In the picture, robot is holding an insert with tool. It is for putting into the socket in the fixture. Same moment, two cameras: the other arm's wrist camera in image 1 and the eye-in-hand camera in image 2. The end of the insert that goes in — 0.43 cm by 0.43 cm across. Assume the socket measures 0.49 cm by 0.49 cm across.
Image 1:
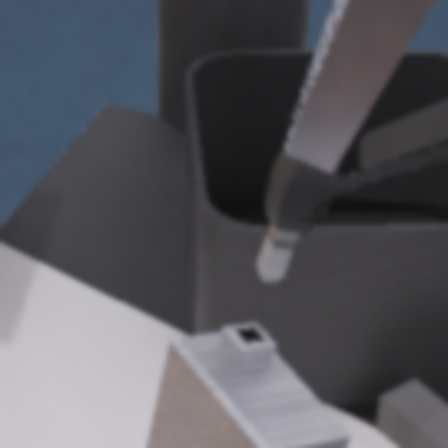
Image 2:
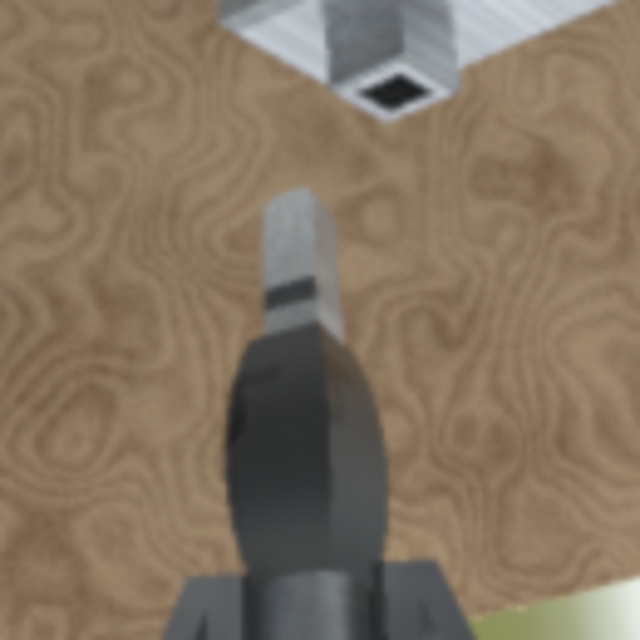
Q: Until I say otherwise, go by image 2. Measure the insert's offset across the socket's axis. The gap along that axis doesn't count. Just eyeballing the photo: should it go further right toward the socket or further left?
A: It should go further right.
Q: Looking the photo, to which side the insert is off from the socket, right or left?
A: Left
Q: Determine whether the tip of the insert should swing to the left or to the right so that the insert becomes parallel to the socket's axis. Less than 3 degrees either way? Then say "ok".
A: ok
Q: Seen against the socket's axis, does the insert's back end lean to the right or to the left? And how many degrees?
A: 0 degrees
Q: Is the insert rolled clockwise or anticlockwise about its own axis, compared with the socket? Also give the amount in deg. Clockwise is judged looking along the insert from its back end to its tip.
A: Can't tell exactly from this view: probably between 42 degrees clockwise and 5 degrees clockwise. A closer look or another angle would help.
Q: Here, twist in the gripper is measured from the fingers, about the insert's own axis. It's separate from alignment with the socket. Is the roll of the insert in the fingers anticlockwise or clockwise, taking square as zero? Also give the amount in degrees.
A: Hard to tell from this view: probably between 3 degrees anticlockwise and 39 degrees anticlockwise. A closer look or another angle would help.
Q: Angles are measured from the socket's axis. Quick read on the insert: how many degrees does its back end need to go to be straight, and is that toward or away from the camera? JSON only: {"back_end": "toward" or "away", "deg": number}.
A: {"back_end": "away", "deg": 5}
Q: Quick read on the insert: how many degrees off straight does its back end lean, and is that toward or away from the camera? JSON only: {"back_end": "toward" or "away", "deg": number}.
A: {"back_end": "toward", "deg": 5}
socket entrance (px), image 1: [250, 335]
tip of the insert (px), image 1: [267, 276]
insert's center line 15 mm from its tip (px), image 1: [291, 212]
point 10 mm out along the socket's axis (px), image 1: [262, 292]
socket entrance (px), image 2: [395, 92]
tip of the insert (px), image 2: [299, 199]
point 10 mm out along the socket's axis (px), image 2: [403, 205]
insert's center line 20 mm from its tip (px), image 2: [307, 453]
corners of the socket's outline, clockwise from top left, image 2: [354, 92], [401, 72], [436, 93], [389, 112]
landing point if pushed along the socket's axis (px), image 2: [295, 96]
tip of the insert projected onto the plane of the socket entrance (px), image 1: [256, 314]
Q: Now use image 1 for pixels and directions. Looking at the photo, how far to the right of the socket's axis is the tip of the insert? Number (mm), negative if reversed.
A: 0.2
